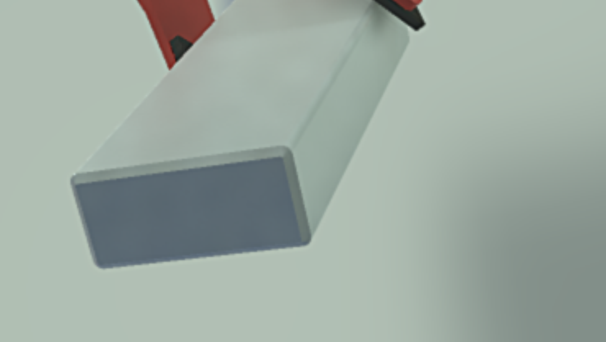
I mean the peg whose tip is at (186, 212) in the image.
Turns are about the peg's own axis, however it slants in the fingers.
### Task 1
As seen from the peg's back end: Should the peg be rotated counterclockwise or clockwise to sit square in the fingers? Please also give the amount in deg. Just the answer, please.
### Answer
27° clockwise

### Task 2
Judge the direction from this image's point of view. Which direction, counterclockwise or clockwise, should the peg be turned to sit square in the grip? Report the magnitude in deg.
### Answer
27° counterclockwise

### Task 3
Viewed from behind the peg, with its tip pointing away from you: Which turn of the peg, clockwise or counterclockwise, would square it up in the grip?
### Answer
Clockwise

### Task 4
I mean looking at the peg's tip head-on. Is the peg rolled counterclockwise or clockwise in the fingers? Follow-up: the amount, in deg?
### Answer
27° clockwise
